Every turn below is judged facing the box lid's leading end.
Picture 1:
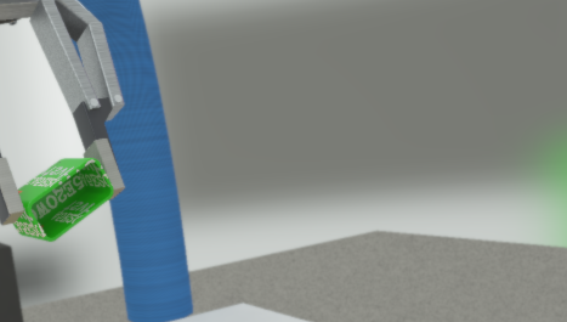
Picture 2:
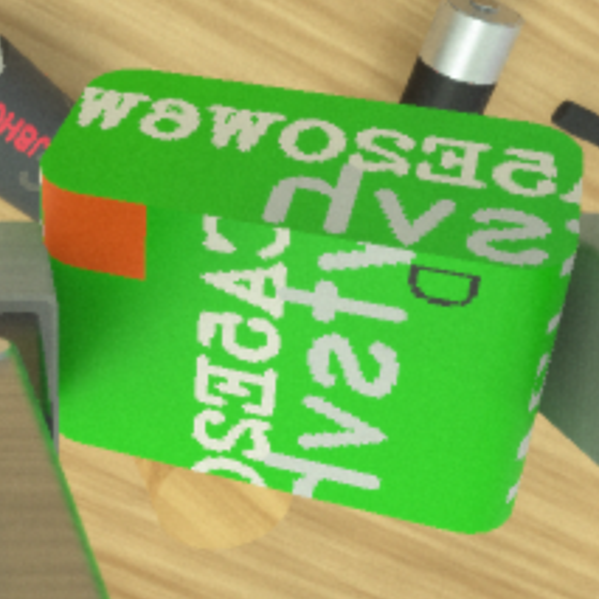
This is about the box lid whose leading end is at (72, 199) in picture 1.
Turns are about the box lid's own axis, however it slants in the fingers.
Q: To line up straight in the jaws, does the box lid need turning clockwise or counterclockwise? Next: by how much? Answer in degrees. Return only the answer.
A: Clockwise, 22°

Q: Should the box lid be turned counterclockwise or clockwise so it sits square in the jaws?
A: Clockwise
